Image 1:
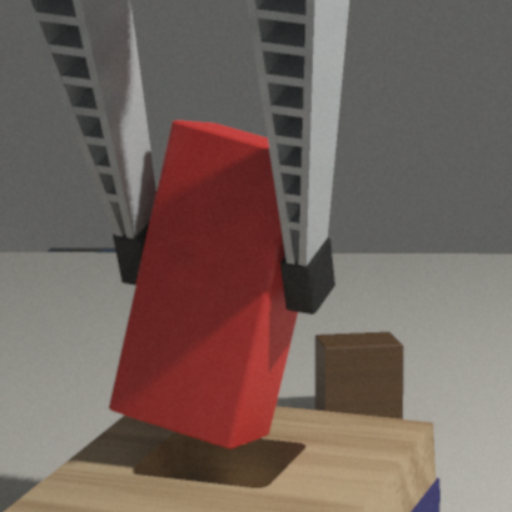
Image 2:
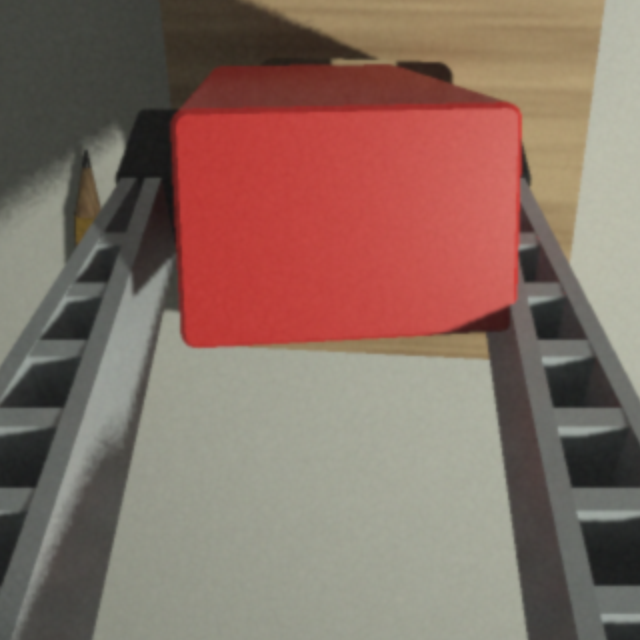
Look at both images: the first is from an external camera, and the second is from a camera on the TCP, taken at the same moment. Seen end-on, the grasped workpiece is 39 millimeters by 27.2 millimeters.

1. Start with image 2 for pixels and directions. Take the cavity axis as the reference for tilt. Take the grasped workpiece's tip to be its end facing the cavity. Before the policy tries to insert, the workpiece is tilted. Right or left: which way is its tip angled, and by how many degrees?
Left, 7 degrees
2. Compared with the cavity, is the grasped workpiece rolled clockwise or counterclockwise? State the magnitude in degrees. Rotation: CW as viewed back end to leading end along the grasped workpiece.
0°
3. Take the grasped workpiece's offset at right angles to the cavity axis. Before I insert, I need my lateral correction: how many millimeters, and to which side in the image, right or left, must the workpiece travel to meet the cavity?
10 mm, right
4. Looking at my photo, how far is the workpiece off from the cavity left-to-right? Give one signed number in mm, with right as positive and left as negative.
-10 mm
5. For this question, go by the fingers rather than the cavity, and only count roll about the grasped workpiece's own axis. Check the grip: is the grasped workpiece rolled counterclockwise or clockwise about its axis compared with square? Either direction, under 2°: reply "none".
none
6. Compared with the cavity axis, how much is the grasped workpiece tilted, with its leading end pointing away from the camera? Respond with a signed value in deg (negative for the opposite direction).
19
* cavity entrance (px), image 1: (219, 458)
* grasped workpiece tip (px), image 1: (189, 423)
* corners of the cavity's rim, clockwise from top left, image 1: (126, 473), (177, 429), (309, 443), (265, 489)
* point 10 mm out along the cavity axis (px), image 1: (216, 426)
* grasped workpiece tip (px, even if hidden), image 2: (306, 129)
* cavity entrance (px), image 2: (355, 124)
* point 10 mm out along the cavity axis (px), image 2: (351, 143)
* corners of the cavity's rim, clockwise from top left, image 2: (258, 57), (453, 62), (447, 188), (265, 181)
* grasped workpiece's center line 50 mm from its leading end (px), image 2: (326, 172)
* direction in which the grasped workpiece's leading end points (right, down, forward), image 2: [-0.13, -0.17, 0.98]
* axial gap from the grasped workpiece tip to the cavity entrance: 9 mm
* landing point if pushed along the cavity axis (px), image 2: (312, 113)
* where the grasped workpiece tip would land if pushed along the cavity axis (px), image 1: (192, 451)
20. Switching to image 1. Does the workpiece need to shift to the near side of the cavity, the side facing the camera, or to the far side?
near
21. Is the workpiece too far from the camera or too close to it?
Too far from the camera, by 7 mm.
